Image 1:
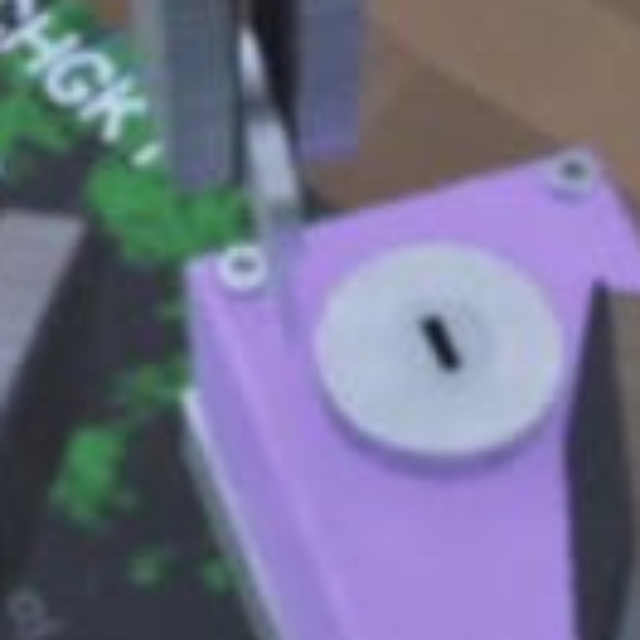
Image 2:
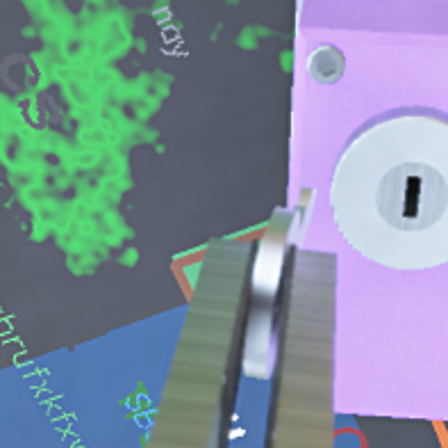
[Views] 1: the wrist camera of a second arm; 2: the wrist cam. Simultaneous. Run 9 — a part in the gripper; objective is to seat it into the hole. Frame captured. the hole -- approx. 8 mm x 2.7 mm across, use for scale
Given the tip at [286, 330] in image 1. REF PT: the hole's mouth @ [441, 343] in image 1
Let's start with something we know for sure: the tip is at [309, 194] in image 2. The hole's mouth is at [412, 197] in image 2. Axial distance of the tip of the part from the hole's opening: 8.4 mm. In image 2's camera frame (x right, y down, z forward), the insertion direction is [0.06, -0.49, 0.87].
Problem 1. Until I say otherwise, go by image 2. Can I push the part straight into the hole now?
Not yet. Swing the part's rear end 6° right, pivoting on its tip. Twist it 4° counterclockwise, as seen from its rear end. Shift the part 18.1 mm right and 4.7 mm to the far side. Then guide it straight in.
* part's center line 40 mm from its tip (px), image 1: [252, 120]
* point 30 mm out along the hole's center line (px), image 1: [464, 186]
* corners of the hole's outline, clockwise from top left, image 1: [417, 320], [438, 314], [465, 367], [443, 374]
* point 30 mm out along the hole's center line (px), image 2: [422, 268]
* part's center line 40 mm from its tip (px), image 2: [267, 305]
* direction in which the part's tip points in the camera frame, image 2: [0.17, -0.51, 0.84]
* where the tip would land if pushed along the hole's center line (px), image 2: [311, 177]
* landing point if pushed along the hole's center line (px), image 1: [285, 370]

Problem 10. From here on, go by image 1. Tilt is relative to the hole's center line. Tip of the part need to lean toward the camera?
Yes
